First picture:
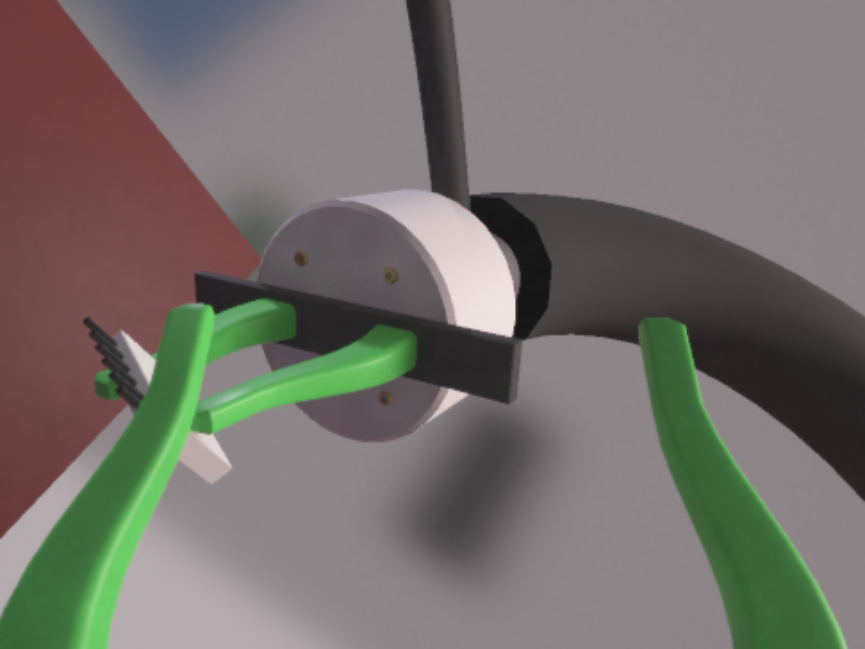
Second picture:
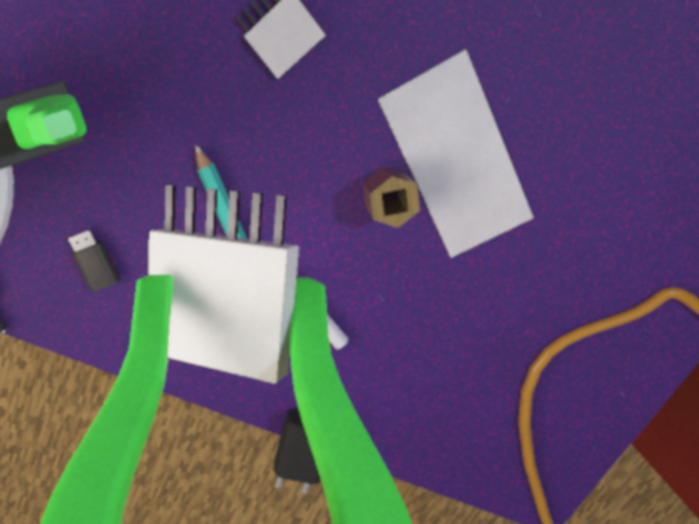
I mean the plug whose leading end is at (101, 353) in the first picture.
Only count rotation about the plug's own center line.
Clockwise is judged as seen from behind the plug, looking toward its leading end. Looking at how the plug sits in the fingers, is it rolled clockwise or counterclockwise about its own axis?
Counterclockwise
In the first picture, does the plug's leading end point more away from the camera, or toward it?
Toward
